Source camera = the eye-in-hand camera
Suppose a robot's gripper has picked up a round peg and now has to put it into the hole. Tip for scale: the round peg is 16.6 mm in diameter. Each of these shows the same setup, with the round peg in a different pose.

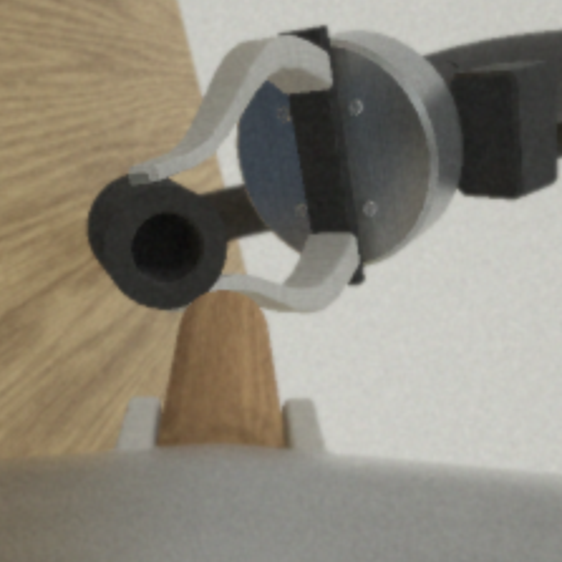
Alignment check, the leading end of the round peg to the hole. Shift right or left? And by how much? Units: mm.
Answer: Right, 4.0 mm
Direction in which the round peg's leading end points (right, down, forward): [-0.06, -0.30, 0.95]

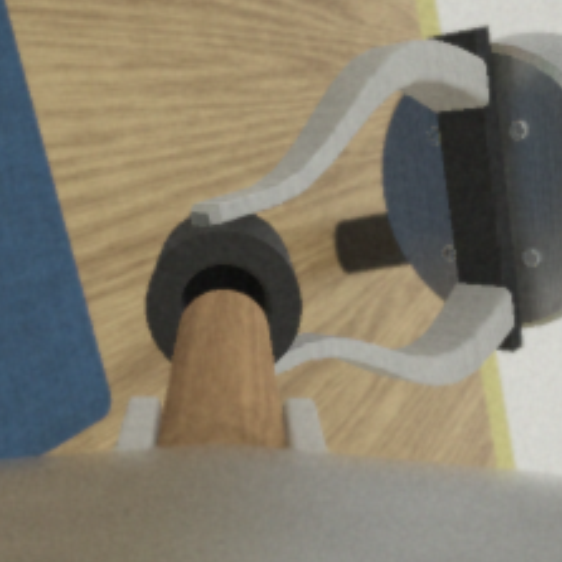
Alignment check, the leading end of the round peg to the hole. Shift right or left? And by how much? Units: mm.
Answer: 0.0 mm
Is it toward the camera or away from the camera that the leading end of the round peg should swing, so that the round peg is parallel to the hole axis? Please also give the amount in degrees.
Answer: 0 deg
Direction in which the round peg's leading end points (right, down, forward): [-0.06, -0.30, 0.95]

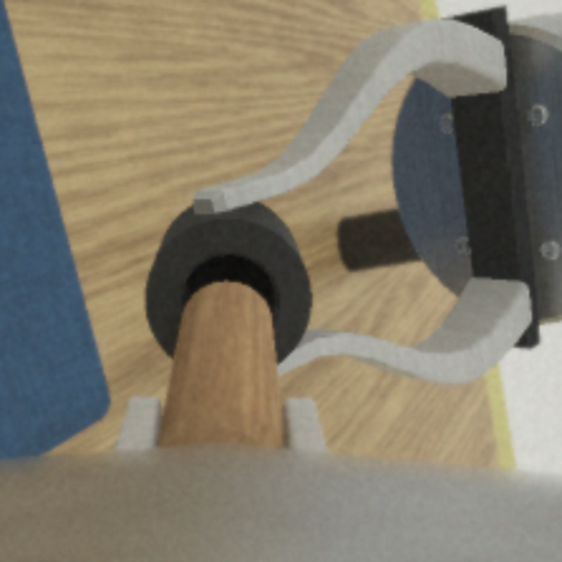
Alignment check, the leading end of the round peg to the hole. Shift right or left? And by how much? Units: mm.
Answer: Right, 0.3 mm
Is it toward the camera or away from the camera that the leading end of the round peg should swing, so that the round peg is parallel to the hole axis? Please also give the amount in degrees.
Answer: Away, 2 deg
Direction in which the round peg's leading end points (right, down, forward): [-0.05, -0.34, 0.94]

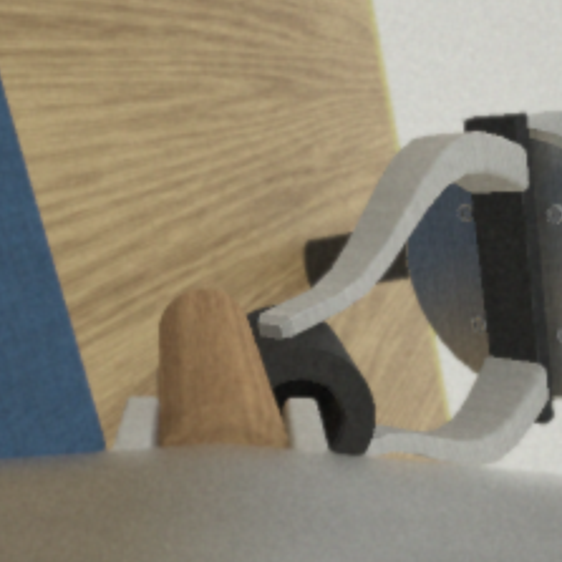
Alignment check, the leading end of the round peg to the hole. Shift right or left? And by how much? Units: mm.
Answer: Right, 12.6 mm
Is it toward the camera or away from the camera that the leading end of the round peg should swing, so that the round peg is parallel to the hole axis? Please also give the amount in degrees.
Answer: 0 deg
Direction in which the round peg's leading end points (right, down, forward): [-0.13, -0.30, 0.94]

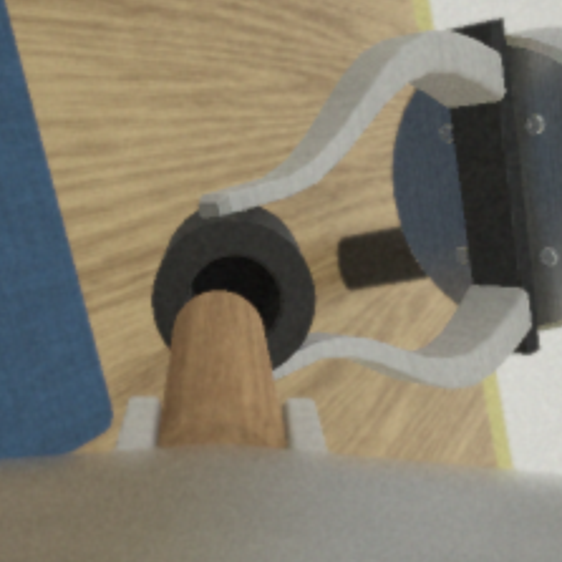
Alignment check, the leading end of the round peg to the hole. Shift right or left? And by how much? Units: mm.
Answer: Right, 3.1 mm
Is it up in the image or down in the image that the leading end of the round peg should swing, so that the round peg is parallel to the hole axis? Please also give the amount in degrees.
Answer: Down, 1 deg
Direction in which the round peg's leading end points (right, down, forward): [-0.08, -0.29, 0.95]

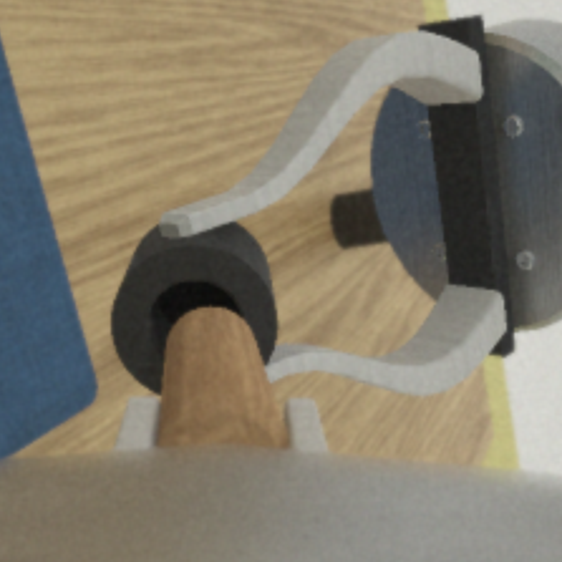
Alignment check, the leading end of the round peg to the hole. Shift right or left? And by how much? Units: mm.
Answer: Left, 3.3 mm
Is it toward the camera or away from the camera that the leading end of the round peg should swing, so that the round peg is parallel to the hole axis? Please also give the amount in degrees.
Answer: Toward, 7 deg
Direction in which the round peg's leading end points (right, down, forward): [-0.11, -0.22, 0.97]

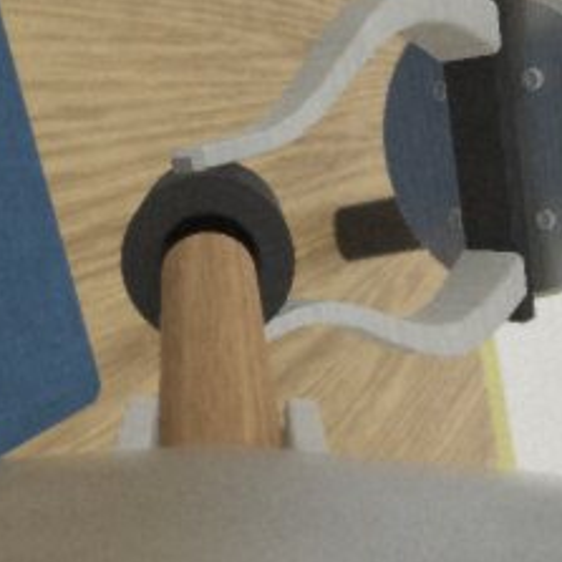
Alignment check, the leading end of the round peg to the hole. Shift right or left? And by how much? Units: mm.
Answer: 0.0 mm
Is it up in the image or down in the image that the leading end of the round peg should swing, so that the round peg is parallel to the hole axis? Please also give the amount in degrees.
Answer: Down, 16 deg
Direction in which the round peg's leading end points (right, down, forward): [-0.11, -0.55, 0.83]

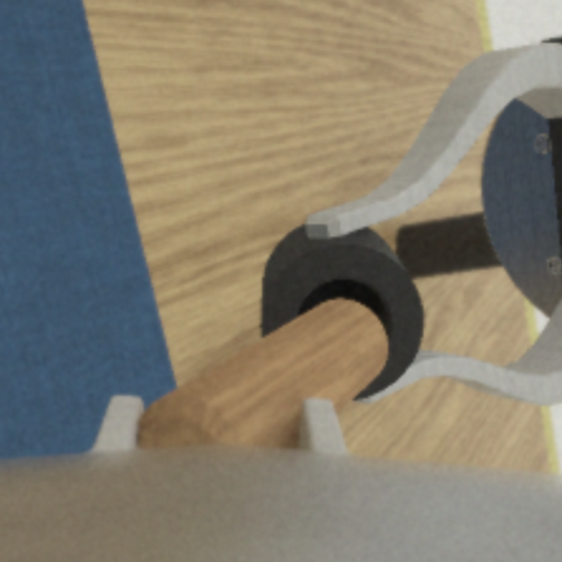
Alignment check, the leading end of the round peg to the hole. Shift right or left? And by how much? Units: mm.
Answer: Left, 0.1 mm
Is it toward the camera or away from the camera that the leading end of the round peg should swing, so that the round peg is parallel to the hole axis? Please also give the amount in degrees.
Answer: Toward, 8 deg
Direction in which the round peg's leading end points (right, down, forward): [0.41, -0.25, 0.88]
